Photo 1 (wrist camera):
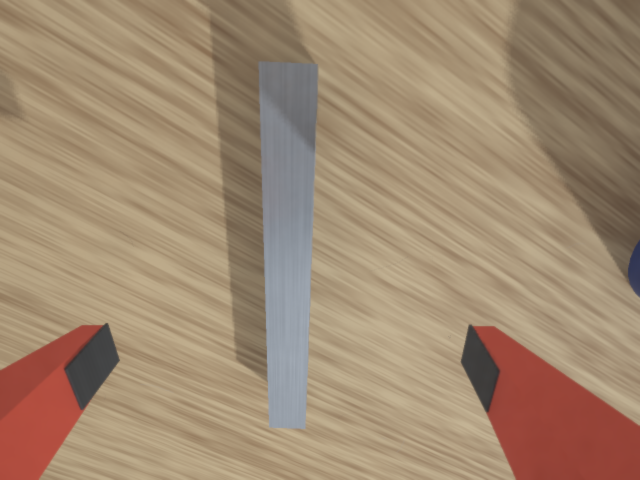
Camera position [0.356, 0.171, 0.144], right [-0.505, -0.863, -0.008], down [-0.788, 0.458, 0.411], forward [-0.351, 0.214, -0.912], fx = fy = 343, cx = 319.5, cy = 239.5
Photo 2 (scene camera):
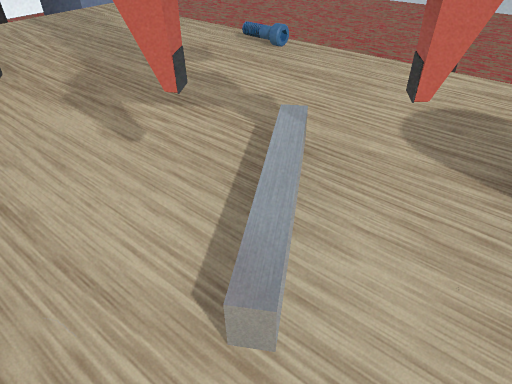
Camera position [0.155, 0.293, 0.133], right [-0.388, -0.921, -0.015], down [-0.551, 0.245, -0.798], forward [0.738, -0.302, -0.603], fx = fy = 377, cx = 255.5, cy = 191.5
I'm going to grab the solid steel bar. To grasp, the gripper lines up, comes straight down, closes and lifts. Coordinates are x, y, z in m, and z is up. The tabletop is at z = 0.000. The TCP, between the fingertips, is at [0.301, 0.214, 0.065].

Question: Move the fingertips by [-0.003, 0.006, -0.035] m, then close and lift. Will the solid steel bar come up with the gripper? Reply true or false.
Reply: false

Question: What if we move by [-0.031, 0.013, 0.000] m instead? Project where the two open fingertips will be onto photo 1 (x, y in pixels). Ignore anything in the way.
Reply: [152, 421] and [459, 423]

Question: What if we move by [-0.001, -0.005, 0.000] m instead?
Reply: [129, 339] and [480, 340]

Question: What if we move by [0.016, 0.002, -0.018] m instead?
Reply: [106, 274] and [418, 274]

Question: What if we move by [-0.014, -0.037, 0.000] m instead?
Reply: [244, 324] and [606, 325]

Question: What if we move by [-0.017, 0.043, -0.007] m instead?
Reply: [71, 407] and [359, 409]

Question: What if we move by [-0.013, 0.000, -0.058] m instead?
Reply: [204, 275] and [426, 275]

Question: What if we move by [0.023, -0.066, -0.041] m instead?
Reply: [276, 135] and [582, 135]
